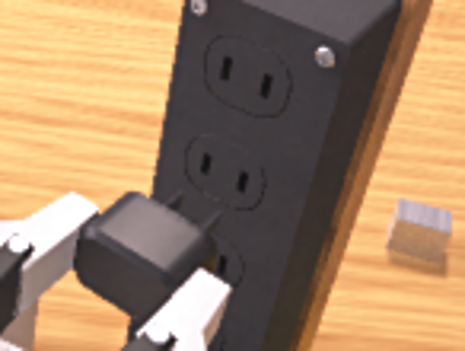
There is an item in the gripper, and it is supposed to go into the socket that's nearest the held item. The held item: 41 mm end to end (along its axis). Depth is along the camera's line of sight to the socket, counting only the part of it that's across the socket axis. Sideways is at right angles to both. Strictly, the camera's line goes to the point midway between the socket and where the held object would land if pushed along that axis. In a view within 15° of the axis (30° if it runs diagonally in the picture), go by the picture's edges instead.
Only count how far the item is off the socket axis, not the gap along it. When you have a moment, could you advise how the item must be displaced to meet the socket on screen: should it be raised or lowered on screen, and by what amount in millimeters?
Raised, 2.5 mm

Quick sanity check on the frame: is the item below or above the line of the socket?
Below

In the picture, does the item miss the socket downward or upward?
It misses downward in the picture.
